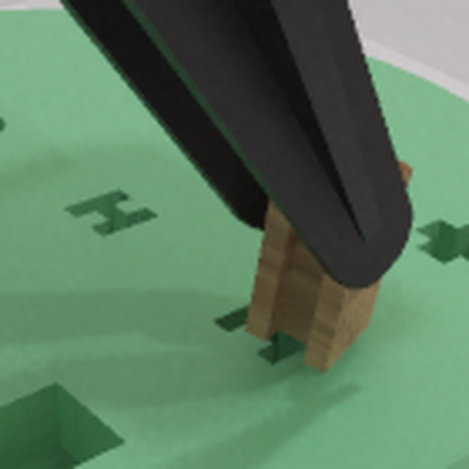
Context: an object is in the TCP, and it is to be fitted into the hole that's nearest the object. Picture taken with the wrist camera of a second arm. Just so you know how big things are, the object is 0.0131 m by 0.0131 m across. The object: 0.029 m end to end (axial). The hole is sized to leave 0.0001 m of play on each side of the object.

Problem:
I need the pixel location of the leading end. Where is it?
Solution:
(306, 332)
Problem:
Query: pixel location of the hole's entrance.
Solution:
(276, 326)
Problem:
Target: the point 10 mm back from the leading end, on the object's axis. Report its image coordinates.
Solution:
(319, 278)
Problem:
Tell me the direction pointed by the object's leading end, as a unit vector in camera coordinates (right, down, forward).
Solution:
[-0.17, 0.72, 0.67]
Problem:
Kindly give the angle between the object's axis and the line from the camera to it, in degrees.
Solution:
49 degrees
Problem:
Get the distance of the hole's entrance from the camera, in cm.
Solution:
17.8 cm
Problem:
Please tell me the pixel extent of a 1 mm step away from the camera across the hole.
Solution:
3.9
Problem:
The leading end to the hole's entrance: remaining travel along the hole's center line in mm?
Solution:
1.4 mm
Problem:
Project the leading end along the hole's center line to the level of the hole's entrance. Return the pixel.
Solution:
(306, 339)
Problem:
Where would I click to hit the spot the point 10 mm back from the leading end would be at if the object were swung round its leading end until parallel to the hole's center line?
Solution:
(311, 272)
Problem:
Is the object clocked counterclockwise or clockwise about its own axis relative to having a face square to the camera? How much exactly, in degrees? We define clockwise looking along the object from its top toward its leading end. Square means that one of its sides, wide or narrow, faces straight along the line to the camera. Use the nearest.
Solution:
Clockwise, 22 degrees
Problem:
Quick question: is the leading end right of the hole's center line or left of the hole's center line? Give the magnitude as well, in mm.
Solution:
Right, 4.4 mm
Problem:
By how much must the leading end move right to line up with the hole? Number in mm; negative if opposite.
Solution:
-4.4
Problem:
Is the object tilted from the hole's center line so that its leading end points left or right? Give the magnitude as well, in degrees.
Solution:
Left, 6 degrees
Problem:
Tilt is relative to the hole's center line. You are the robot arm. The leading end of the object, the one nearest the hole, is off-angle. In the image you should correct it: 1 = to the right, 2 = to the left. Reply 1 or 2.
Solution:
1
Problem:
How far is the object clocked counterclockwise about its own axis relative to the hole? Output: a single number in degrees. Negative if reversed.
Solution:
18
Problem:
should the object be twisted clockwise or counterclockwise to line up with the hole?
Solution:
clockwise
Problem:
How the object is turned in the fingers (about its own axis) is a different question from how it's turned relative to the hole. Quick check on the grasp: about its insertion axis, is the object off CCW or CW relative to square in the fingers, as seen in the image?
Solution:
CCW
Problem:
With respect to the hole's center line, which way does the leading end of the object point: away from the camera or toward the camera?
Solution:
Away
